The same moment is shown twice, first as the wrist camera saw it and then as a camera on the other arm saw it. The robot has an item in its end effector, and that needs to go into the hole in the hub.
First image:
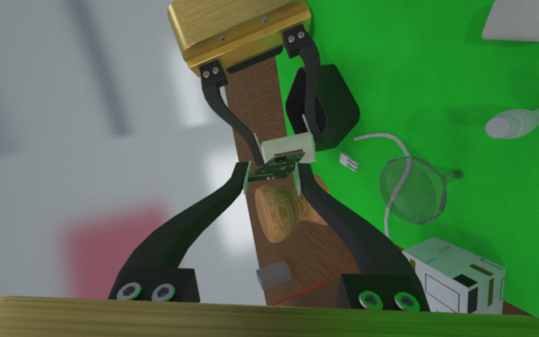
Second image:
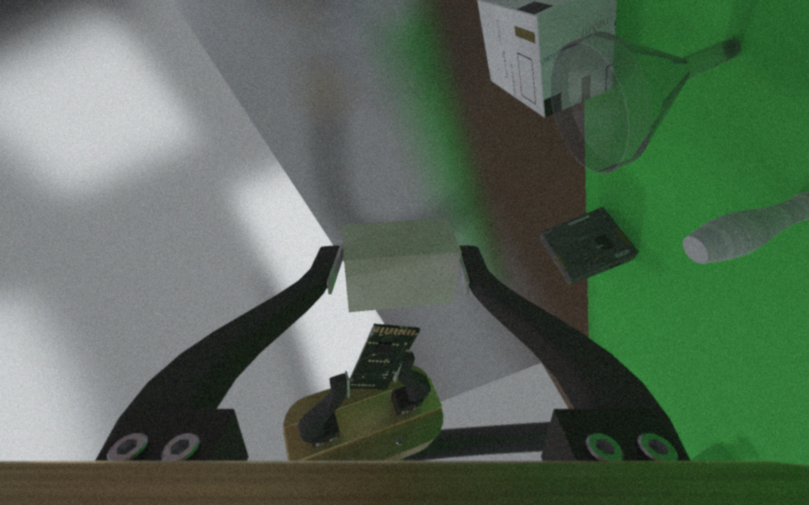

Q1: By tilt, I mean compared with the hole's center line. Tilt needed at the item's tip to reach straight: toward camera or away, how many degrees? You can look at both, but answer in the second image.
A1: Toward, 3°
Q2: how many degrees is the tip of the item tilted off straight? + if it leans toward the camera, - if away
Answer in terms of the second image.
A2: -3°
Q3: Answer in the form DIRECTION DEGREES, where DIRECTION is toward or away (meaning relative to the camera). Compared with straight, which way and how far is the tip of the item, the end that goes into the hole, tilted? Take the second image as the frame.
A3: away 3
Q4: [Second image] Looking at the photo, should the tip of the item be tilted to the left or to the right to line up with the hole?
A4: To the left.
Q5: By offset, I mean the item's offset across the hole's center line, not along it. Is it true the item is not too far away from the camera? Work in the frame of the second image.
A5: Yes
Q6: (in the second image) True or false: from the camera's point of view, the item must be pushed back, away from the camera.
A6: True
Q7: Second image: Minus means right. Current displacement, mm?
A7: -1 mm
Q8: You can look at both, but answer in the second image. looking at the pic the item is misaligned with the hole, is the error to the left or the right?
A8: to the right
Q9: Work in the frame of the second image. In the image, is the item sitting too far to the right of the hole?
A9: Yes
